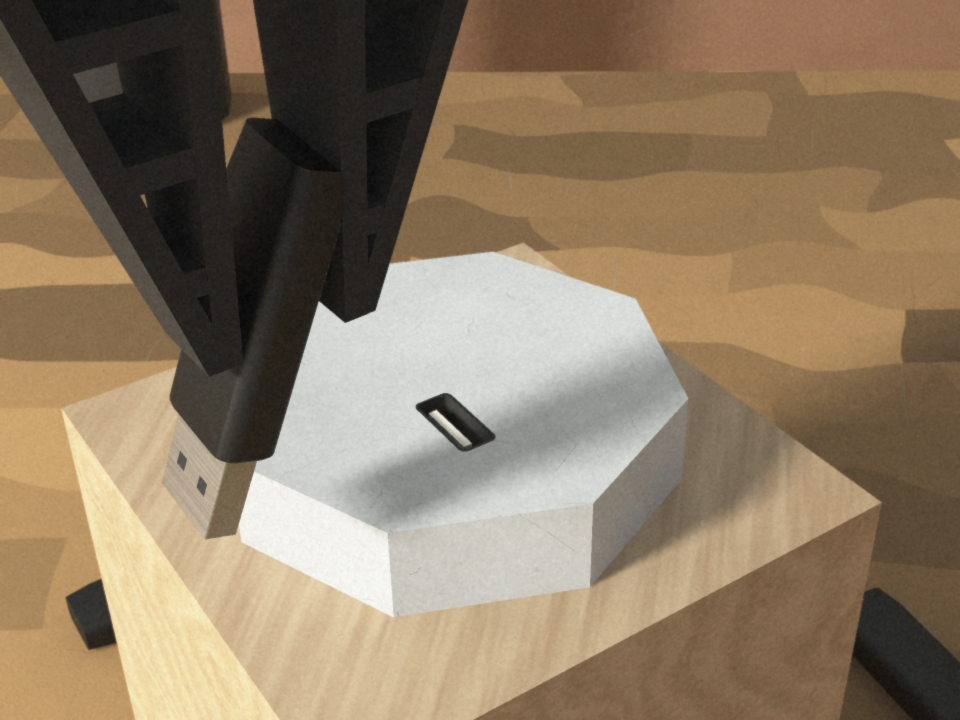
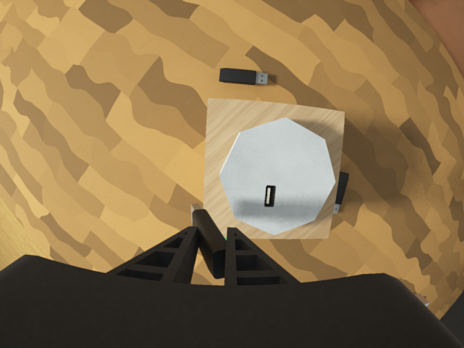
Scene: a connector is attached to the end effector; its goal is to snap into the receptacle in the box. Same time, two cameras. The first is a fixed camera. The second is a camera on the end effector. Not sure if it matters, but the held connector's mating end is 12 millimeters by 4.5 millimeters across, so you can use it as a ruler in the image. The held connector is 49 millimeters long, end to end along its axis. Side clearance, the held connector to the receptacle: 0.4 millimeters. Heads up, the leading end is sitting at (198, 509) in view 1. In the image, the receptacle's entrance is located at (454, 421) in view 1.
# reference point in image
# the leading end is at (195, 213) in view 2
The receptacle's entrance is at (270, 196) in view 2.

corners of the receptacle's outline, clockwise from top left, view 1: (416, 406), (446, 394), (494, 437), (463, 450)
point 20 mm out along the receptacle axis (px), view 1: (450, 306)
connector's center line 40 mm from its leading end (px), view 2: (215, 252)
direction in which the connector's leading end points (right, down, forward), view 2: [-0.35, -0.24, 0.91]
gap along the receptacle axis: 11.2 mm
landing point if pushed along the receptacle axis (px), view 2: (197, 206)
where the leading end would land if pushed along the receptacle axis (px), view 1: (209, 575)
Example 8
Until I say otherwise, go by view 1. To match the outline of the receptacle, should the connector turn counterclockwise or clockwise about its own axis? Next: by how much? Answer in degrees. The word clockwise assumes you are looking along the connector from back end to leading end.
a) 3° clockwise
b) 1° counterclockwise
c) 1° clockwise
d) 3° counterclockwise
a
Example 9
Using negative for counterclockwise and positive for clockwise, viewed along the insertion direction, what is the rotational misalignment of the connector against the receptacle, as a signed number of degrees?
-3°
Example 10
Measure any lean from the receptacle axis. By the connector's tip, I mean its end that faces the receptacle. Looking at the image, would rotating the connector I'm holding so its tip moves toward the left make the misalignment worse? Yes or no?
Yes
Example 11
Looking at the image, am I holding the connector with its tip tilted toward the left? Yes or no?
Yes
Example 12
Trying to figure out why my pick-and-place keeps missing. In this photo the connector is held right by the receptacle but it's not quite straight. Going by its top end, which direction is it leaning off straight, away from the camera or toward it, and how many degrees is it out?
Away from the camera, 6°
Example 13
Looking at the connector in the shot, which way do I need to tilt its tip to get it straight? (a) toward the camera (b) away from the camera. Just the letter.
b
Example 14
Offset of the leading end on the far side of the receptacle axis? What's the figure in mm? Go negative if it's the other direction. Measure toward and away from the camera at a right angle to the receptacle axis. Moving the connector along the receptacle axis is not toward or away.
-26.6
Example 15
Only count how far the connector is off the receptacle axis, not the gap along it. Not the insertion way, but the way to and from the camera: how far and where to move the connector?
26.6 mm farther from the camera
